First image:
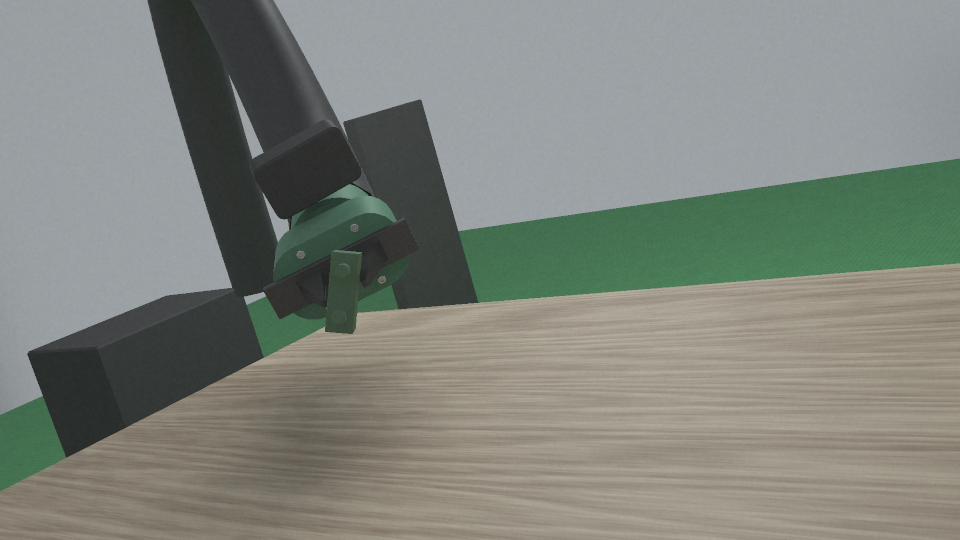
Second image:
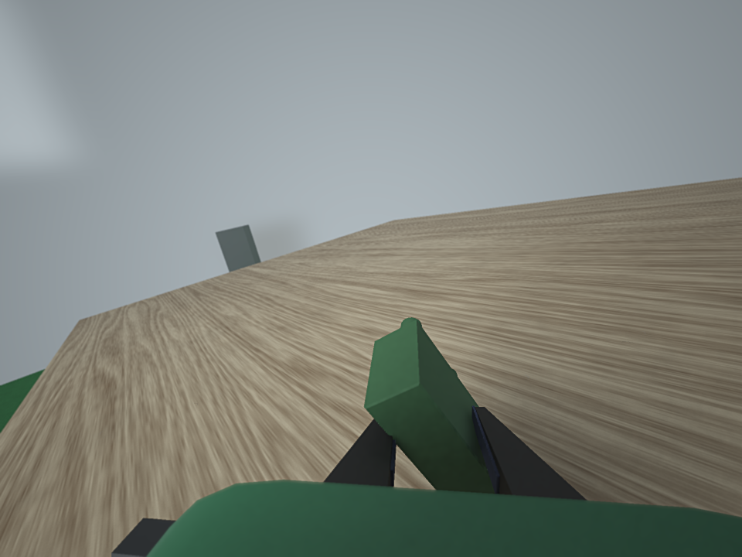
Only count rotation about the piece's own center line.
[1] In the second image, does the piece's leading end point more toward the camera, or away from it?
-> away
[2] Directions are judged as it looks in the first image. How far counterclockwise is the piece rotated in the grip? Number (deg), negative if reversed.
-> -31.6
